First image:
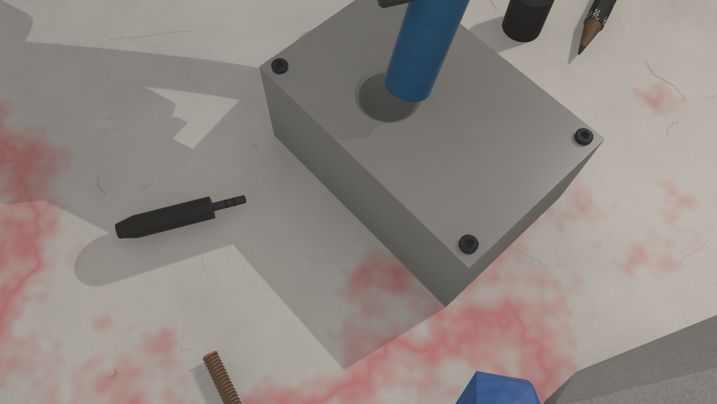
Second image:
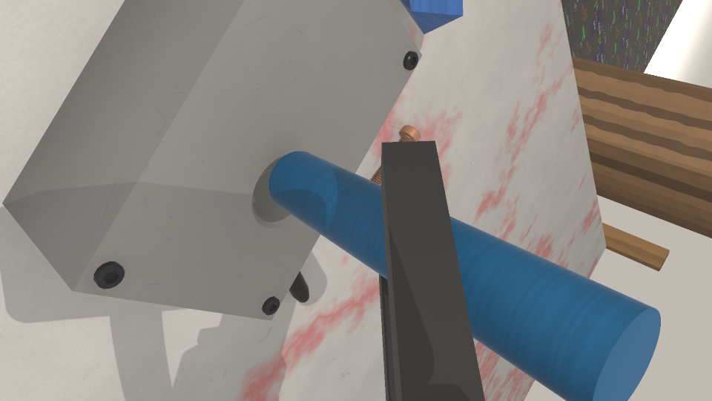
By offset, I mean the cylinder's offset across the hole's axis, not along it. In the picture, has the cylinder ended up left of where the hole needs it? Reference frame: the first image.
No

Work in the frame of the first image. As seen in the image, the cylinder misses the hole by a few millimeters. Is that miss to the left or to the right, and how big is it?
To the right, 6.6 mm

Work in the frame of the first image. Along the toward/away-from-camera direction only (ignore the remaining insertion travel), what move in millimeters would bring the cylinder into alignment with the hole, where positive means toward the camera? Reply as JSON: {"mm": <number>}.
{"mm": 1.0}

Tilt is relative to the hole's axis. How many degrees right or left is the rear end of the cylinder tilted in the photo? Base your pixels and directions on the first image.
9° right.

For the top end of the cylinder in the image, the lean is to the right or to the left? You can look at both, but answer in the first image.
right

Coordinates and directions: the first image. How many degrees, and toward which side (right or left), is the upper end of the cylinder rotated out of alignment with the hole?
9° to the right

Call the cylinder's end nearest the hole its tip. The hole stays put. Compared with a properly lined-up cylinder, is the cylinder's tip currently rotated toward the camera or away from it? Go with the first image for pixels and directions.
The tip is rotated 12° toward the camera.

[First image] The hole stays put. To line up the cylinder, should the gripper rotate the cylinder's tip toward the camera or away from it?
Rotate the tip 12° away from the camera.

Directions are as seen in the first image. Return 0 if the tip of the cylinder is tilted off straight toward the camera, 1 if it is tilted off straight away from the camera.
0
